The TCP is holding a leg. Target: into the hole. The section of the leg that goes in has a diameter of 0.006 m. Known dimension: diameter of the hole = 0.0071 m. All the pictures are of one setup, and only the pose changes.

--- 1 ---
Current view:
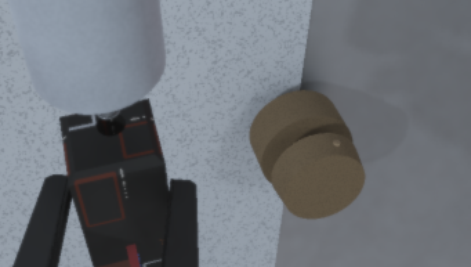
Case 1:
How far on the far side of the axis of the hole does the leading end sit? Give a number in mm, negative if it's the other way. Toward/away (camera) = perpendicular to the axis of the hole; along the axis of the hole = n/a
0.0

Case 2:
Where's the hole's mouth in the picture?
(111, 124)

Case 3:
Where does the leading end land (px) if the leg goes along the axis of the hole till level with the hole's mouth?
(111, 124)

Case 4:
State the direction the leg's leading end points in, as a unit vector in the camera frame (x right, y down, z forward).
[0.01, 0.69, 0.73]

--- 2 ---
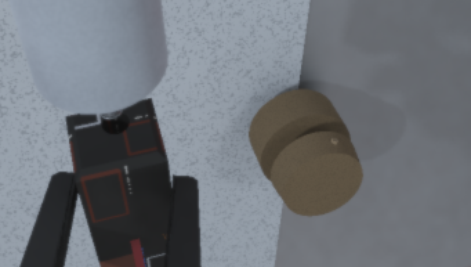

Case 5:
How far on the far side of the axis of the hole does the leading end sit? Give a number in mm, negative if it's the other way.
-4.4

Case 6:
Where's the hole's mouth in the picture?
(115, 123)

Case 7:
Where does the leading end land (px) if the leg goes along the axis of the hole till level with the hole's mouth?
(116, 136)

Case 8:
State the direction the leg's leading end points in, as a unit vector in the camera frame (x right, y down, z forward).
[0.01, 0.68, 0.73]

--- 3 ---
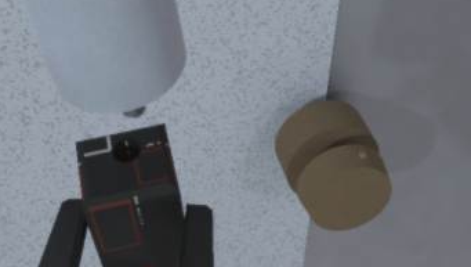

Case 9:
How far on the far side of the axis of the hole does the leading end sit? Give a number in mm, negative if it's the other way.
3.8

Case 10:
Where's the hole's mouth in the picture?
(126, 150)

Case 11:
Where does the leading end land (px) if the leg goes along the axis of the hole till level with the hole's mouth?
(139, 134)

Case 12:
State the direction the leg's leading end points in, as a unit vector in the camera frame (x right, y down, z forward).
[0.09, 0.68, 0.73]

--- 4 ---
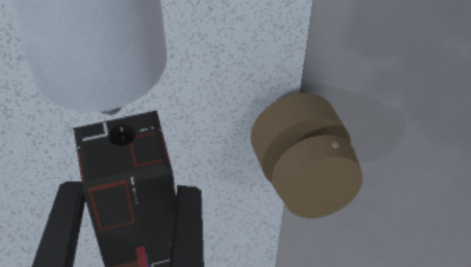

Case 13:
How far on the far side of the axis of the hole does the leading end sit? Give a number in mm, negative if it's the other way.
-4.1

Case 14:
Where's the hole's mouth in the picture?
(122, 135)

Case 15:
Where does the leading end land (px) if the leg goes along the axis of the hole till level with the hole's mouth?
(118, 148)

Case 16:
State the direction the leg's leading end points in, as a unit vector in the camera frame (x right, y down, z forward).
[0.01, 0.67, 0.74]

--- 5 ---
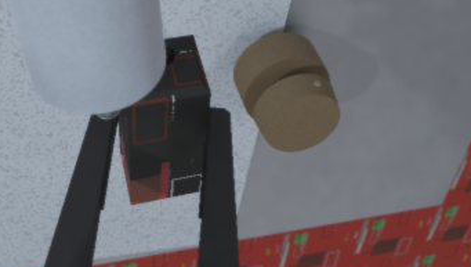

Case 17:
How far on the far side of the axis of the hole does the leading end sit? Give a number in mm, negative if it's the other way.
-25.1

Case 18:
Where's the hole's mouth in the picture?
(162, 55)

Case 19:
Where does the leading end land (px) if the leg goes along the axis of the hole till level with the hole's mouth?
(110, 135)

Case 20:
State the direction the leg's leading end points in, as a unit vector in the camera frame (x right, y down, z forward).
[0.01, 0.69, 0.73]

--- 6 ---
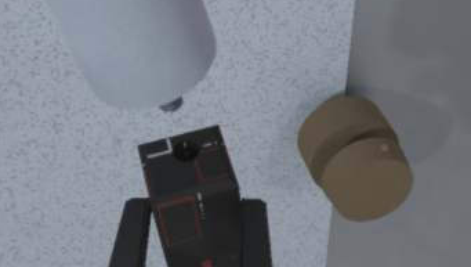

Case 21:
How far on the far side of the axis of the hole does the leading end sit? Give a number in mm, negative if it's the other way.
-2.4

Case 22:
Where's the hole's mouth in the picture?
(186, 151)

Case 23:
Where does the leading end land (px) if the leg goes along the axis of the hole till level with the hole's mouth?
(182, 159)

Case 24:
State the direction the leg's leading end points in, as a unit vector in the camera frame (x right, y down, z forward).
[0.21, 0.66, 0.72]

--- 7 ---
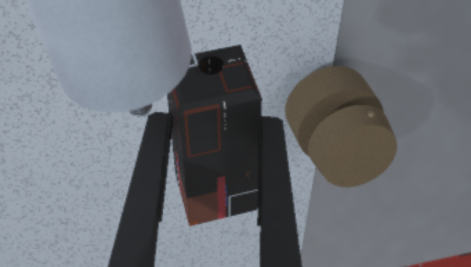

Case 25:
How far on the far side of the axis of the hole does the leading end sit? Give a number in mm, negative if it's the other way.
-24.0

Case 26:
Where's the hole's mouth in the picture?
(211, 65)

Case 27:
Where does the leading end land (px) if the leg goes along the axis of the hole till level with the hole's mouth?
(145, 141)

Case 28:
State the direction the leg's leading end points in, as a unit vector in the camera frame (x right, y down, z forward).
[0.11, 0.68, 0.73]

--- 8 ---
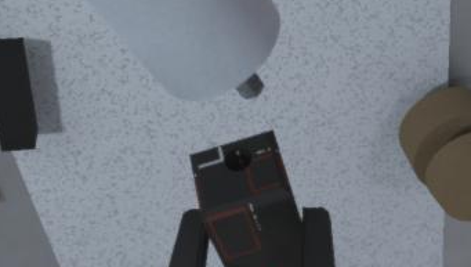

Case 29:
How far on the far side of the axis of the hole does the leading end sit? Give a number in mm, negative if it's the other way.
0.9

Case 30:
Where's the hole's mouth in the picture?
(238, 159)

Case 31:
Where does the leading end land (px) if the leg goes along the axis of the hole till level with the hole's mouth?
(270, 144)

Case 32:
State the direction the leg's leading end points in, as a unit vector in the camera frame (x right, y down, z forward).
[0.47, 0.61, 0.64]
